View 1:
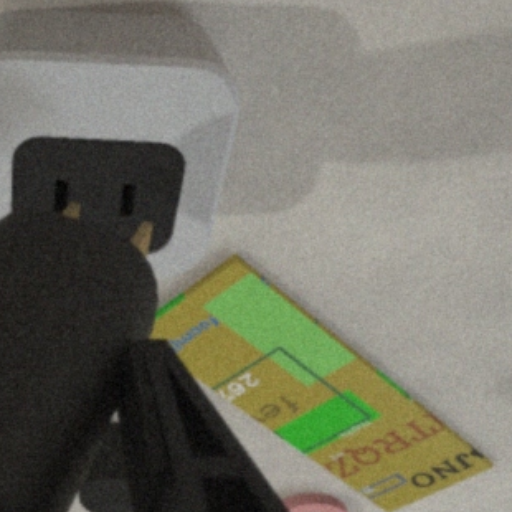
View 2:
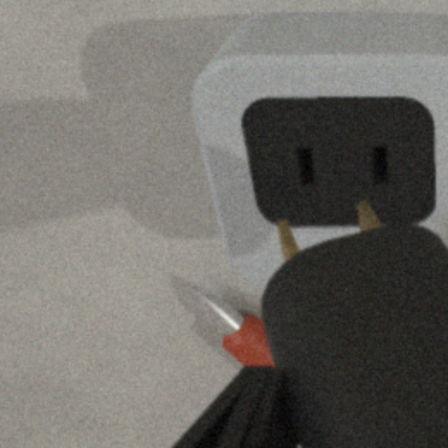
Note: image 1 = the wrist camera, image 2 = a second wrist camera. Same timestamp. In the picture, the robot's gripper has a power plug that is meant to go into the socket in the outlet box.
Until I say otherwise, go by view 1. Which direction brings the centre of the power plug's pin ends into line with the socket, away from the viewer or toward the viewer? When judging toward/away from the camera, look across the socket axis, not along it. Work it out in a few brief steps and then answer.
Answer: View 1: tip at (110, 227), socket at (94, 198)
View 2: tip at (323, 225), socket at (343, 166)
Let g be the gap along the axis, d the offset away from view 1's camera, and s the offset to the right in view 1
s ≈ 2.3 mm
In view 1 it looks 5.0 mm out along the axis: 0.55 g + 0.84 d - 0.01 s = 5.0
In view 2 it looks 9.8 mm out along the axis: 0.49 g - 0.79 d + 0.37 s = 9.8
Solving: g = 13.6 mm, d = -2.9 mm
Final answer: Away
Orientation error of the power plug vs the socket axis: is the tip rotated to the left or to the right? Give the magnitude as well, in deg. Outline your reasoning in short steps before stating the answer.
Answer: Tip at (110, 227)
30 mm back along its center line: (35, 331)
If it were straight, that would be at (122, 360)
The difference has a component of 84.2 px to the left
At about 7.57 px/mm, that's 84.2 / 7.57 = 11.1 mm
Its rear end leans asin(11.1 / 30) = 22° that way, so its tip points to the right
Final answer: Right, 22 degrees
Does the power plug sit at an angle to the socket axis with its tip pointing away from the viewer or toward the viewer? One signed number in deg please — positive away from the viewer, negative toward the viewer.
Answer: 7
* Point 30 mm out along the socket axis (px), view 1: (101, 306)
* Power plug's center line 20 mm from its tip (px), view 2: (364, 305)
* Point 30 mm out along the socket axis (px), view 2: (319, 272)
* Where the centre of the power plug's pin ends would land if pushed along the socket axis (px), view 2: (334, 182)
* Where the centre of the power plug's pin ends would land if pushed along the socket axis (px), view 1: (106, 184)
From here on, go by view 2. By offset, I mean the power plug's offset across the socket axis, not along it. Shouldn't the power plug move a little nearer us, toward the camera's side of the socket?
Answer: Yes
